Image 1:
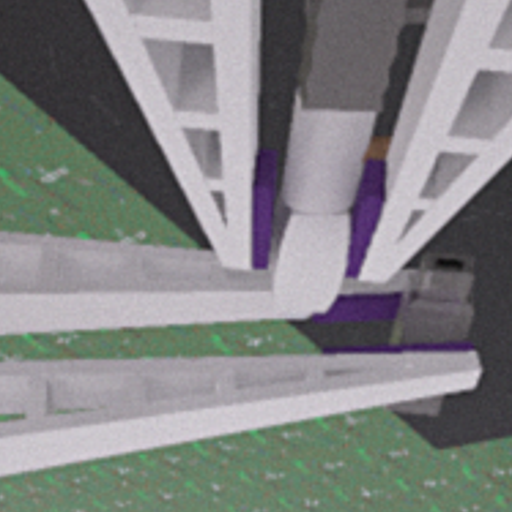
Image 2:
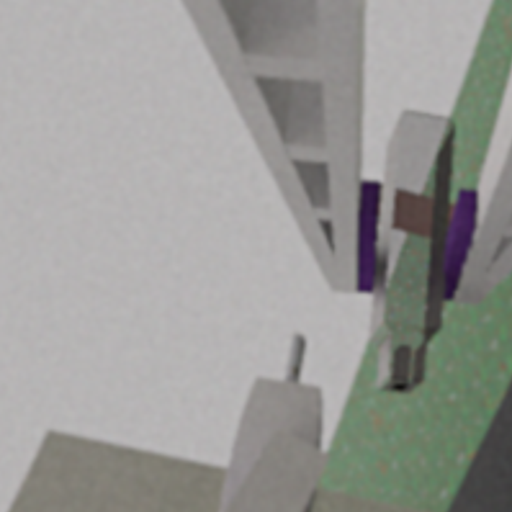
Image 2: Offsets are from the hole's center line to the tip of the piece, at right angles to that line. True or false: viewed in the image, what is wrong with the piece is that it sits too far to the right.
False
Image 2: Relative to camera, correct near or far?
Far
